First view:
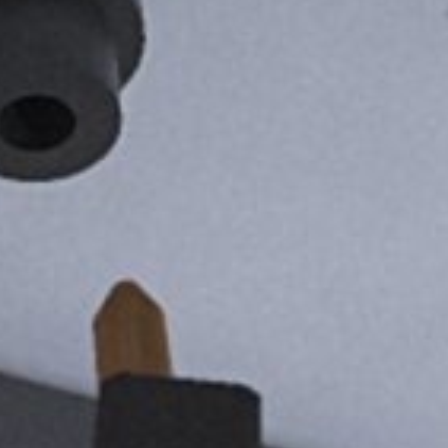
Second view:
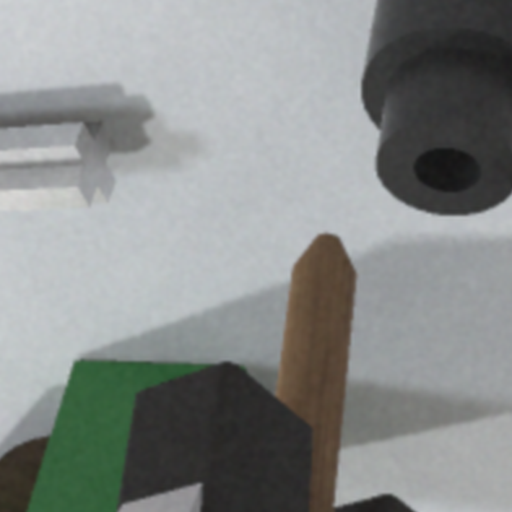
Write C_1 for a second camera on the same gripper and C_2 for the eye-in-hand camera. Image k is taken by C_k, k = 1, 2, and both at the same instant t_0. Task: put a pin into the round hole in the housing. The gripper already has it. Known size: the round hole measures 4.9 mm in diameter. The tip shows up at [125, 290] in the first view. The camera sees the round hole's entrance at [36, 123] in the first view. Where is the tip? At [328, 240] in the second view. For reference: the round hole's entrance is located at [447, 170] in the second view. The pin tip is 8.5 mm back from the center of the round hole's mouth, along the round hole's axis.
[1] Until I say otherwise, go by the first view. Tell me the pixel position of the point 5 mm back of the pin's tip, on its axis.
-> [132, 355]

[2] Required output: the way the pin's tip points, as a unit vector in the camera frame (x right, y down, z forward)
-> [-0.10, -0.62, 0.77]

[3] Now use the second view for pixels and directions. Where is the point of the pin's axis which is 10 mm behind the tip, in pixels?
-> [312, 375]

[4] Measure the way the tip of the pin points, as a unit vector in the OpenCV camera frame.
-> [0.10, -0.79, 0.60]

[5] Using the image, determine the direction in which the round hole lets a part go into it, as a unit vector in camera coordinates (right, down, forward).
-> [0.15, -0.73, 0.66]

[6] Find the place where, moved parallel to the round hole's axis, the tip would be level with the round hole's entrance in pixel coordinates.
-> [346, 145]

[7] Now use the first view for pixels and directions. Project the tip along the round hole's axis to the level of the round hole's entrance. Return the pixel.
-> [116, 183]

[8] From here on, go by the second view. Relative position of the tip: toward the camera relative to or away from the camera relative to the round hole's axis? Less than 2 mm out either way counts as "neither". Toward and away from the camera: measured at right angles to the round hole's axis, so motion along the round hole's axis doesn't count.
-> neither

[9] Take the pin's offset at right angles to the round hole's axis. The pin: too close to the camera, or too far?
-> Too close

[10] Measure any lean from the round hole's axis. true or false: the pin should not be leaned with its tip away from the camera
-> false

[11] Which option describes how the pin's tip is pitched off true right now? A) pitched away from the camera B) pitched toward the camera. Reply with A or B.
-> B

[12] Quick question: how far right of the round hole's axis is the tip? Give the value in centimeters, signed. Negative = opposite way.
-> -0.7

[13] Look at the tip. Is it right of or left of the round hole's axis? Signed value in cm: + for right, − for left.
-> -0.7

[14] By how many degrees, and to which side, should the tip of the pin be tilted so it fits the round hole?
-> 3° to the right

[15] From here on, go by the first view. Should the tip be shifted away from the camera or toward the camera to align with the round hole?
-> Toward

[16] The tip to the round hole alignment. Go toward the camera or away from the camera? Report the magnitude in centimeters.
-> Toward, 0.6 cm
